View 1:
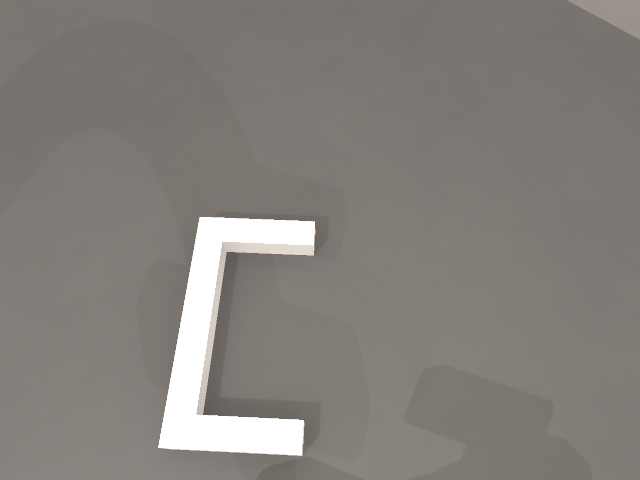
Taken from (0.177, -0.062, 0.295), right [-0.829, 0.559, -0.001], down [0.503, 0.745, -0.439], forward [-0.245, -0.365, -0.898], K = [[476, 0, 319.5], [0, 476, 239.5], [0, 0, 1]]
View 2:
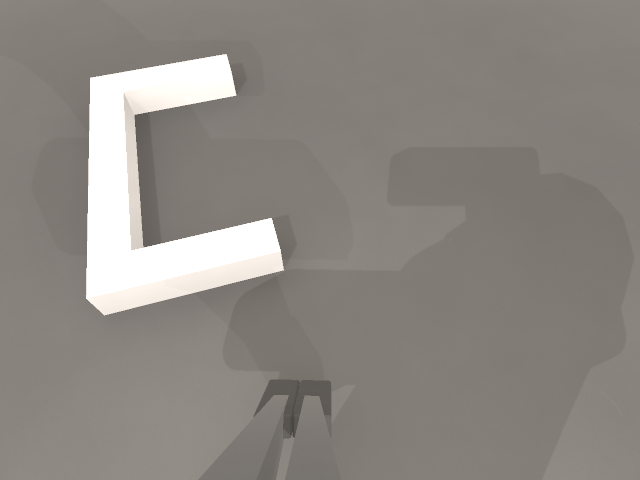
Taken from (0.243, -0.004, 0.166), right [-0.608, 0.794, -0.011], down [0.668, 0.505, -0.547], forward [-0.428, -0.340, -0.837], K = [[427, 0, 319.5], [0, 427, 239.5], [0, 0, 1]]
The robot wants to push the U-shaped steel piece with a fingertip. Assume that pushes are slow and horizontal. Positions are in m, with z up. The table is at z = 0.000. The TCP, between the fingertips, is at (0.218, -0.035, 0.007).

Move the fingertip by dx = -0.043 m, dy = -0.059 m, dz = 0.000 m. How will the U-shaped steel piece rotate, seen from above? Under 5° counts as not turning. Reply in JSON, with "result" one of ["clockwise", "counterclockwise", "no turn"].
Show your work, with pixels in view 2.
The push goes from (300, 389) to (258, 229).
In view 2, it goes mostly up.
The center of mass is at (151, 167).
The push's line passes right of the center of mass.
Pushing up, right of the center of mass, turns it counterclockwise.
Answer: {"result": "counterclockwise"}

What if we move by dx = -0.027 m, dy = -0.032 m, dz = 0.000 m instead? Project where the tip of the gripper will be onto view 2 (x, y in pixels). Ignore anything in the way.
(281, 287)

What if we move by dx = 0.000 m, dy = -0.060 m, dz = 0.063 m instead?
(125, 202)

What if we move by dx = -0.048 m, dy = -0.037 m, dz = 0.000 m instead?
(303, 247)

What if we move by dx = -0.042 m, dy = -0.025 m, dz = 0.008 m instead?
(315, 262)
